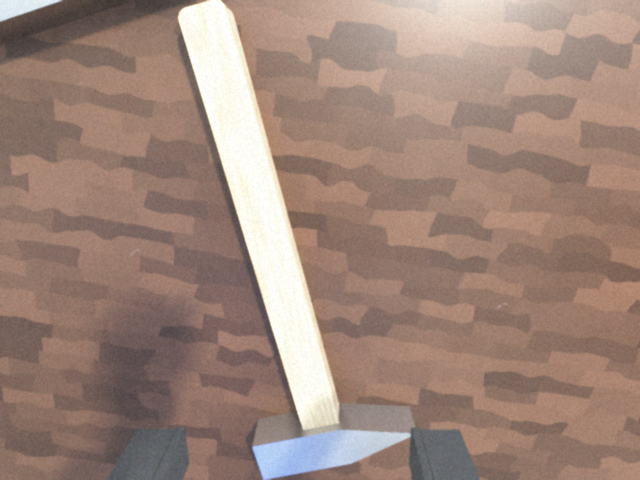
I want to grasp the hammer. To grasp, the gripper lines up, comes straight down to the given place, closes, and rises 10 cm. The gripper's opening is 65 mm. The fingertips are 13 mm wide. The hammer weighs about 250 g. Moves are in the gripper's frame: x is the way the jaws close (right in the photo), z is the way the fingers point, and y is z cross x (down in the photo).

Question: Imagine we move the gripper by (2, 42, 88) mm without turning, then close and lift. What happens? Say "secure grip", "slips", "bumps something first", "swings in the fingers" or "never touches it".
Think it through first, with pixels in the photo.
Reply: Open fingertips: (252, 388) and (380, 388)
Their height above the table: 8 mm
Way in: clear.
The fingers overlap it by 7 mm from their tips.
Width at the pads: 21 mm
Once gripped, the pads press on it head-on.
Weight: about 250 g
Center of mass: (314, 412), 12 mm horizontally from the middle of where it's gripped
The pads can hold that.
Answer: secure grip
